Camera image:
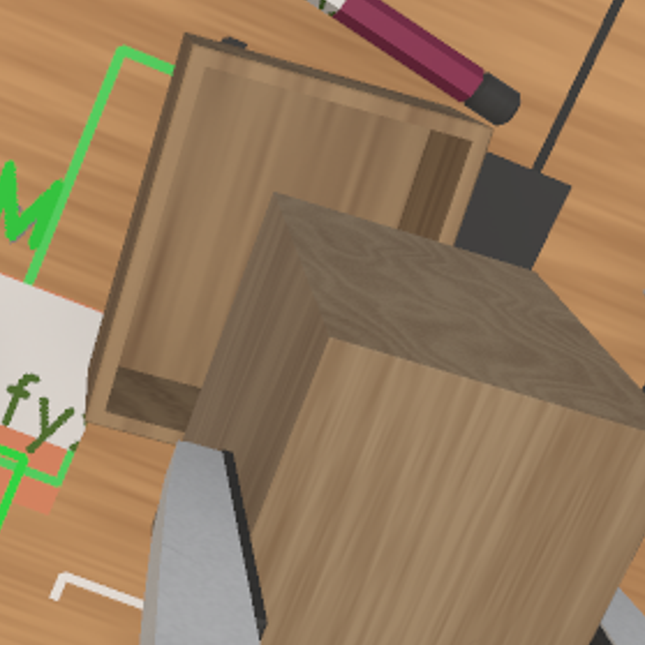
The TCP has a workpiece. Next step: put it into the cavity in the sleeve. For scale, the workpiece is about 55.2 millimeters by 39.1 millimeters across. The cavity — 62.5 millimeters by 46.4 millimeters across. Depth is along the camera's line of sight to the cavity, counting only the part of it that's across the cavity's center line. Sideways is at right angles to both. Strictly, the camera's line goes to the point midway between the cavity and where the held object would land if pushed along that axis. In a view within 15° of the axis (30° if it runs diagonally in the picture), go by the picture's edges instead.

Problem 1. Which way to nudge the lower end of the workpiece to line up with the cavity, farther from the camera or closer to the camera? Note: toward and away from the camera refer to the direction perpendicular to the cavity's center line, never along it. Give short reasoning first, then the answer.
Leading end at x=336, y=402, cavity at x=284, y=279
Gap along the axis ≈ 34.5 mm
Pushed straight in, it lands at x=302, y=332
Its miss has a component of 55.3 px farther from the camera
Scale that way ≈ 5.57 px/mm
Offset = 55.3 / 5.57 = 9.9 mm
=> Closer
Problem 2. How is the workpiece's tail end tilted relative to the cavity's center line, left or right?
Left
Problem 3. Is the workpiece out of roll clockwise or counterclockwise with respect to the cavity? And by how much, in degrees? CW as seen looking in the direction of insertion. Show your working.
Across its leading end, its midline runs from x=209, y=365 to x=460, y=439
Matched to the cavity, that would run from x=208, y=369 to x=462, y=435
So it's rolled about 2° clockwise
=> 2° clockwise
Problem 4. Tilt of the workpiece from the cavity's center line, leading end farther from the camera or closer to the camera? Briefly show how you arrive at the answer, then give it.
Leading end at x=336, y=402
50 mm back along its center line: x=406, y=601
If it were straight, that would be at x=413, y=565
The difference has a component of 30.8 px farther from the camera
At about 8.38 px/mm, that's 30.8 / 8.38 = 3.7 mm
Its tail end leans asin(3.7 / 50) = 4° that way, so its leading end points closer to the camera
=> Closer
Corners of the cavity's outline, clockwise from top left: x=205, y=66, x=472, y=141, x=356, y=477, x=104, y=411
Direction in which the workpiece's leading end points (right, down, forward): [0.01, -0.31, 0.95]
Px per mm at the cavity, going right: 5.9
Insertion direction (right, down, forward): [0.00, -0.23, 0.97]
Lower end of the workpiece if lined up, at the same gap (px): x=314, y=341
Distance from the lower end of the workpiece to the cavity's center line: 10.0 mm
